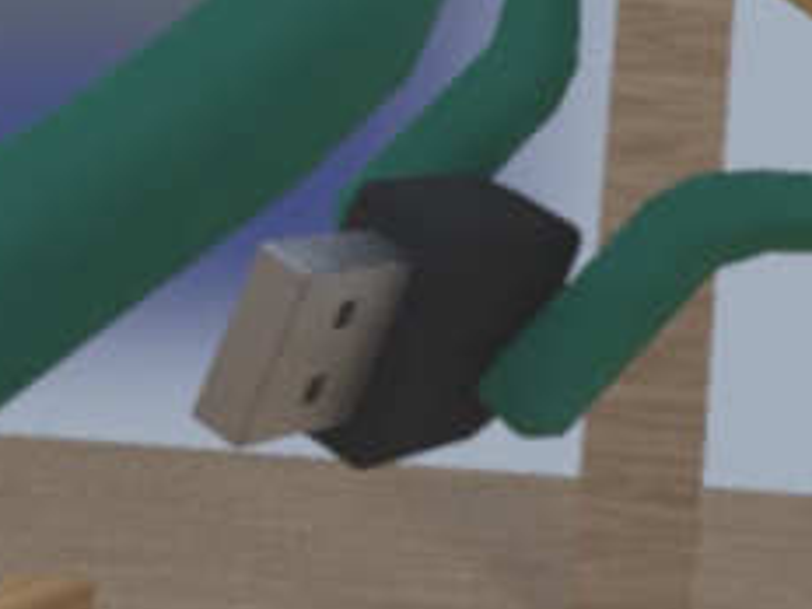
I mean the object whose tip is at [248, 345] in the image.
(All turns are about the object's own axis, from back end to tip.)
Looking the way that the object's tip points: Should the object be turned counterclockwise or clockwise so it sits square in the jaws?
Counterclockwise

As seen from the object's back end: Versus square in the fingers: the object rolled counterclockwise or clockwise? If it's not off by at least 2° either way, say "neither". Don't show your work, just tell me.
Clockwise
